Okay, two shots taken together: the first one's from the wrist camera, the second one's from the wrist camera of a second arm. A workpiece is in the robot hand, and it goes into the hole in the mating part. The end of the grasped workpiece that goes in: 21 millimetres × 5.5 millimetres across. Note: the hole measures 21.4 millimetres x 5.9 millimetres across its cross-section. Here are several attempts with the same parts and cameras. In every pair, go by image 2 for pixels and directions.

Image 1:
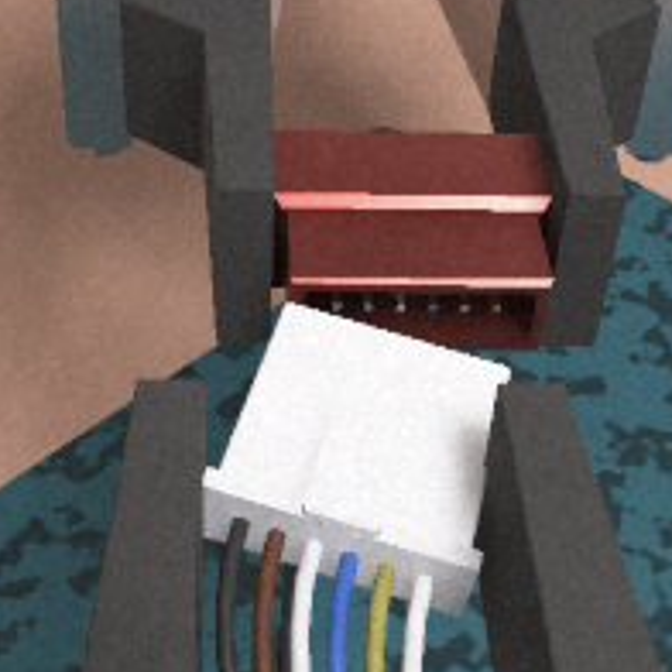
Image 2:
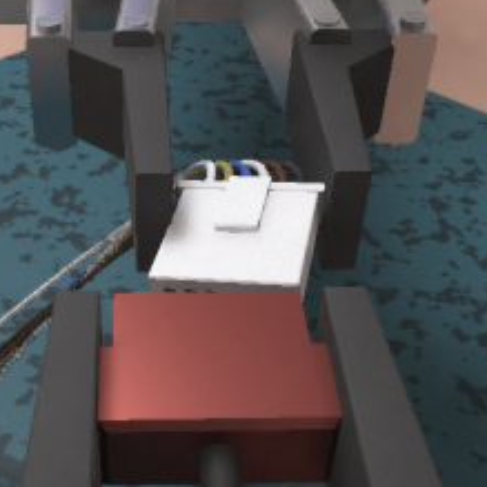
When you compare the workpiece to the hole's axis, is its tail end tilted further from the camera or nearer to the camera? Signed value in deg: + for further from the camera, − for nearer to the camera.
3
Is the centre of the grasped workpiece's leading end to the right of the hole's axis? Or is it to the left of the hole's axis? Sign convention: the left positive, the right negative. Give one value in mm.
-2.6
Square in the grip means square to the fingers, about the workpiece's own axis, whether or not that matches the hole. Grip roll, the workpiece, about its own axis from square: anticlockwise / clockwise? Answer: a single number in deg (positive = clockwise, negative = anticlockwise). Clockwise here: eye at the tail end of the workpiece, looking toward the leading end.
8
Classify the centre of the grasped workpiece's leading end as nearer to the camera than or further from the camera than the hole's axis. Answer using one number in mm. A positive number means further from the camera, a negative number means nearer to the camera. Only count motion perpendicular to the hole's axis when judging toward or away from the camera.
1.1
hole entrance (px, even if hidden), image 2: [205, 313]
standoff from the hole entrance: 4.4 mm

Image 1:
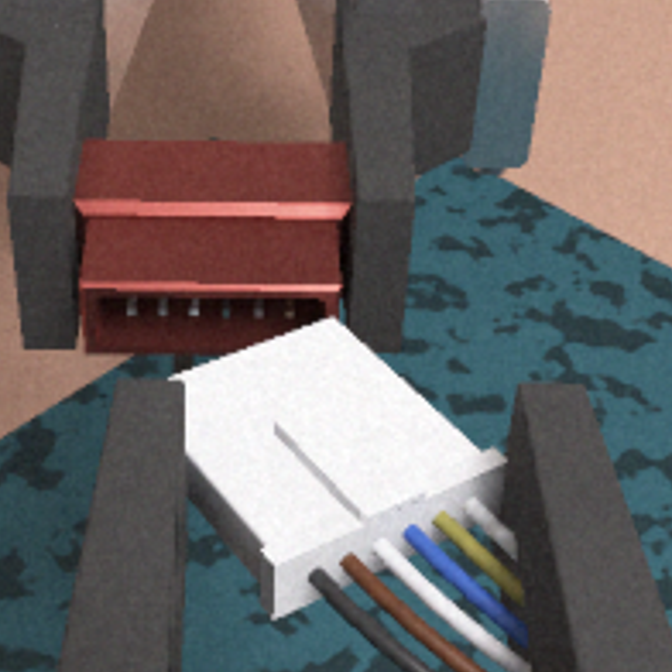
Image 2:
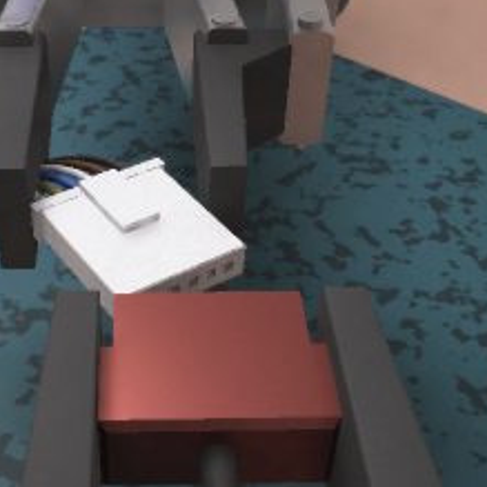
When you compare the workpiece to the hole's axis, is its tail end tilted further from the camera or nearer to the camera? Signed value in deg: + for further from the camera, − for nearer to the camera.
-5
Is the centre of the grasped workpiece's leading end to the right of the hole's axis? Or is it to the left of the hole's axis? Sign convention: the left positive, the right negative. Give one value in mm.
2.5
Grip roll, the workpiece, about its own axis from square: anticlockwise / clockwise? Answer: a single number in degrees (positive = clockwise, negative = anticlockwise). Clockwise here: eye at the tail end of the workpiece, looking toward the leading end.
0
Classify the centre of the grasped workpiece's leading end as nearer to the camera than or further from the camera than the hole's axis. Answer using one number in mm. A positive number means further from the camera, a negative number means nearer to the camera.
0.5
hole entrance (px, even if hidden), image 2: [205, 313]
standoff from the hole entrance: 6.5 mm

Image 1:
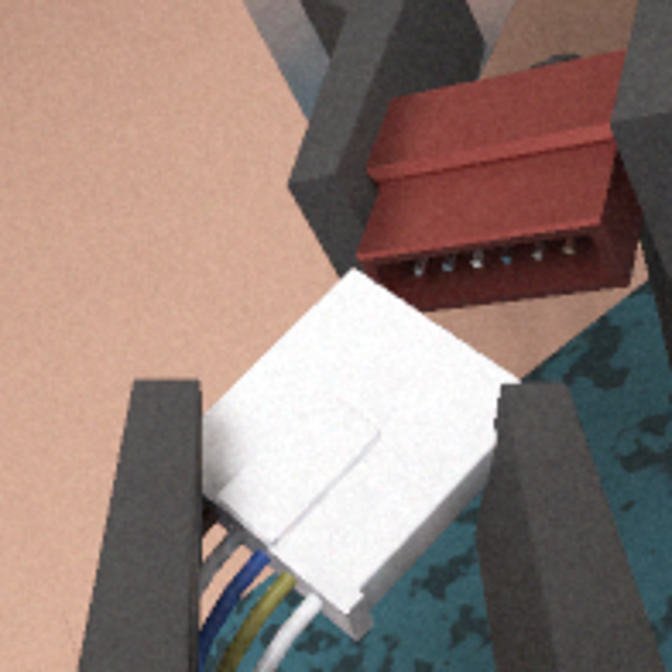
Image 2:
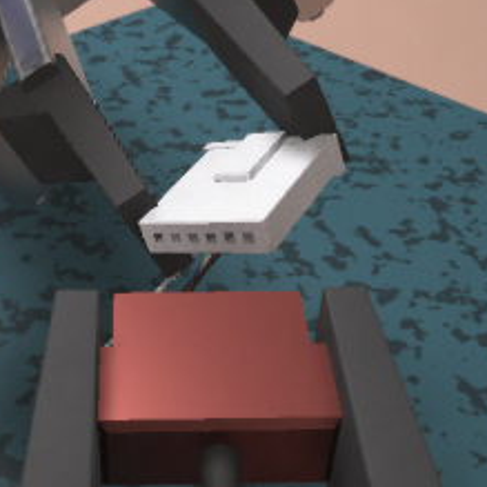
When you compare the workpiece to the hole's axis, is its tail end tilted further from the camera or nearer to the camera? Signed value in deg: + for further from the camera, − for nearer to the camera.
4
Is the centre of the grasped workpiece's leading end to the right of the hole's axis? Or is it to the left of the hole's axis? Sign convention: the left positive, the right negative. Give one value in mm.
-0.5
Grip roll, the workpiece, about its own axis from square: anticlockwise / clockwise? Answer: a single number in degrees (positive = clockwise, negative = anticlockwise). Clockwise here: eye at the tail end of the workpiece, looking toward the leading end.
-17
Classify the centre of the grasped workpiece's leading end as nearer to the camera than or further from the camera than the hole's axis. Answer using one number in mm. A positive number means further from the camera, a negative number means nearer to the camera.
-3.2
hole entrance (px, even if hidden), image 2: [205, 313]
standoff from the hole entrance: 12.1 mm
